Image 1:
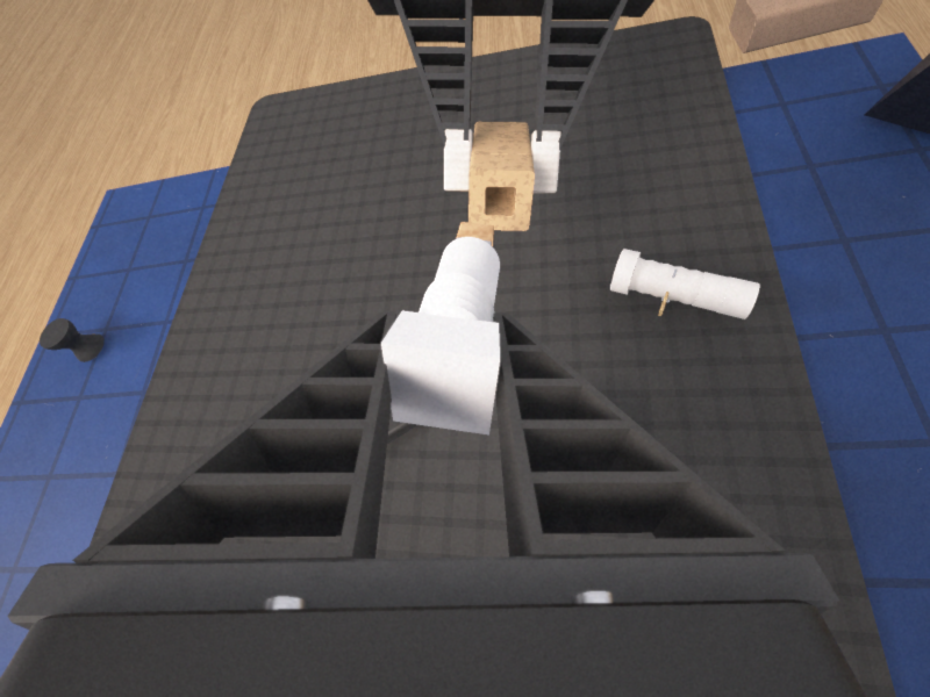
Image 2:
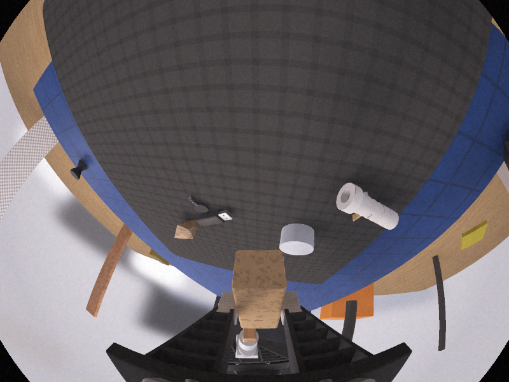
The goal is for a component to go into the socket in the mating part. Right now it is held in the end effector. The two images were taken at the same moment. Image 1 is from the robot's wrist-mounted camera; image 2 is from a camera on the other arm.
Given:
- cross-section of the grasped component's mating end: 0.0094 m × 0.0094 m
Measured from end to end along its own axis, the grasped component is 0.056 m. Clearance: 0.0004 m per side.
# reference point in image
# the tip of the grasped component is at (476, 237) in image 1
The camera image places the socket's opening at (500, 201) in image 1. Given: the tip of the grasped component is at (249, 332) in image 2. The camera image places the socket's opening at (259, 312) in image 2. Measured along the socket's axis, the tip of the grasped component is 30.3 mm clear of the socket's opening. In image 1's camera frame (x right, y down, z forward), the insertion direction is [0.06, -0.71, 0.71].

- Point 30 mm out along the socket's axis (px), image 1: (500, 250)
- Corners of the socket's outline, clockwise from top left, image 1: (485, 186), (516, 187), (514, 216), (484, 215)
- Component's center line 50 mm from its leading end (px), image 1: (445, 370)
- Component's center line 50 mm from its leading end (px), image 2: (247, 345)
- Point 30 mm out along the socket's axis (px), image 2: (259, 328)
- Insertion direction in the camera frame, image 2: [-0.02, -0.88, -0.47]
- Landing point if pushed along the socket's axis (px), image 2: (247, 318)
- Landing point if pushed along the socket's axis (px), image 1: (480, 190)
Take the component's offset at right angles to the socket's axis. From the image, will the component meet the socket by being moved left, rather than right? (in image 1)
No
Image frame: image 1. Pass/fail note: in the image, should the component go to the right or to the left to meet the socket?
To the right
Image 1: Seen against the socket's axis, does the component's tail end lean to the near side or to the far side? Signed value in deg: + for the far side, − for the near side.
+2
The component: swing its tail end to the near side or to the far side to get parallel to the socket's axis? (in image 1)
Near side
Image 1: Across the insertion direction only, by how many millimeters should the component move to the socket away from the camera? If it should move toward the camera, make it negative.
+4.0 mm
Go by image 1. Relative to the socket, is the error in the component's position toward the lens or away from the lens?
Toward the lens
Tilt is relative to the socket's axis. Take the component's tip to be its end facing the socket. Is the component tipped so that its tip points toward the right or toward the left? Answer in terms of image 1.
Its tip points toward the right.
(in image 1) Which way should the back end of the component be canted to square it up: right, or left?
It should be canted right.
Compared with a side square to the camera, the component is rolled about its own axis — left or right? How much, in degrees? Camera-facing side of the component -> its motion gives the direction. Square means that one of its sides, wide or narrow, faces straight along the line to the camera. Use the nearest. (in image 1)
Left, 8°
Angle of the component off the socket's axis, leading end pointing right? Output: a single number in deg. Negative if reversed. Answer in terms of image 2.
+5
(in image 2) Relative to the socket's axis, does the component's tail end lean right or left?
Left
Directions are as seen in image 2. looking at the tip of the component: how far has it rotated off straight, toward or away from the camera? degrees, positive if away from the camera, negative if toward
-2°
